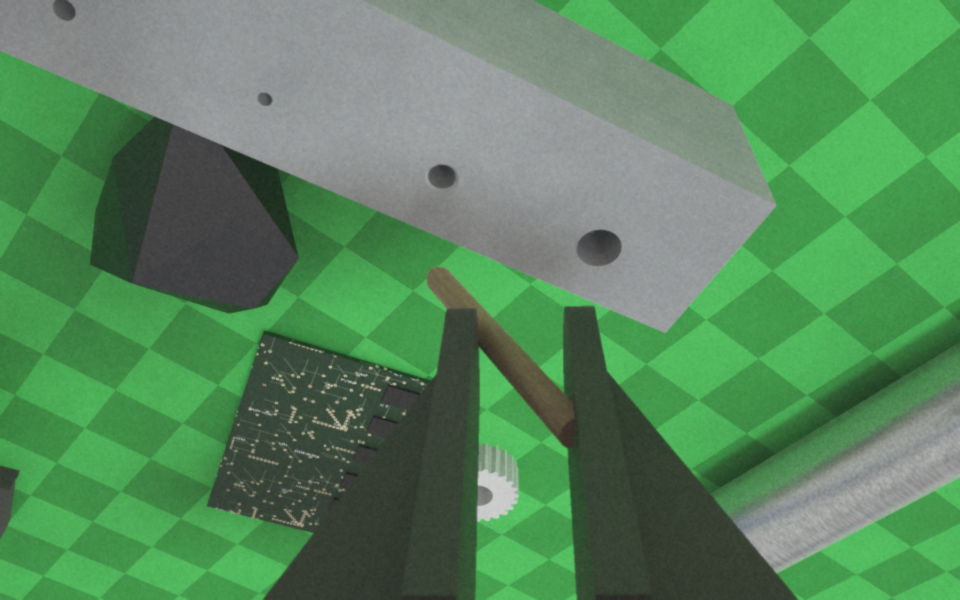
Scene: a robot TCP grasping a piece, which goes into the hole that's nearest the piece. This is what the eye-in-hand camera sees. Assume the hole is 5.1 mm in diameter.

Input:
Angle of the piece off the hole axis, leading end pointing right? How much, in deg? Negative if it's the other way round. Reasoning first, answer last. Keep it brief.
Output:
Leading end at (433, 273)
30 mm back along its center line: (508, 356)
If it were straight, that would be at (419, 407)
The difference has a component of 81.9 px right
At about 7.38 px/mm, that's 81.9 / 7.38 = 11.1 mm
Its back end leans asin(11.1 / 30) = 22° that way, so its leading end points left
Answer: -22

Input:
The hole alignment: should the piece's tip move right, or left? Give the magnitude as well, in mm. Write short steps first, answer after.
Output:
Leading end at (433, 273), hole at (441, 178)
Gap along the axis ≈ 23.8 mm
Pushed straight in, it lands at (441, 194)
Its miss has a component of 1.9 px right
Scale that way ≈ 5.46 px/mm
Offset = 1.9 / 5.46 = 0.3 mm
Answer: Left, 0.3 mm

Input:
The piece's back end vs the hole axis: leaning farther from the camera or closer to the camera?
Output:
Closer
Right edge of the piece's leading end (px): (439, 273)
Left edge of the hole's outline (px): (427, 176)
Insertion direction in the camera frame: [0.02, -0.64, 0.77]
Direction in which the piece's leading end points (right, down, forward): [-0.38, -0.40, 0.83]
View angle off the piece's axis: 30°
